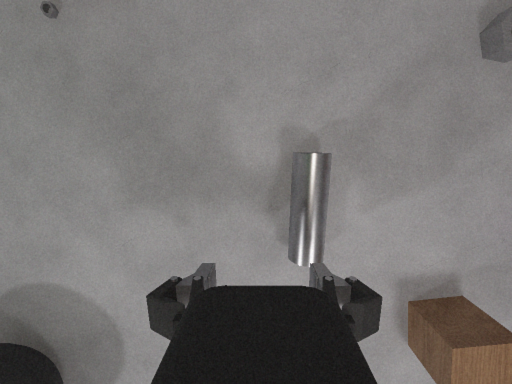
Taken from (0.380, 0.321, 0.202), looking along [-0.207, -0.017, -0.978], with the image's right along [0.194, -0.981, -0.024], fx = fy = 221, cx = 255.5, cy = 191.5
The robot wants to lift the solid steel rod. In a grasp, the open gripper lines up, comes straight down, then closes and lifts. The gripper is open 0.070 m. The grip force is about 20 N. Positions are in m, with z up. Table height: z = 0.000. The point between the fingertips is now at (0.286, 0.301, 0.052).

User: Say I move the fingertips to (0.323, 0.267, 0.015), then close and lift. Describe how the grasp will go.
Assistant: It's held firmly, and lifts cleanly.
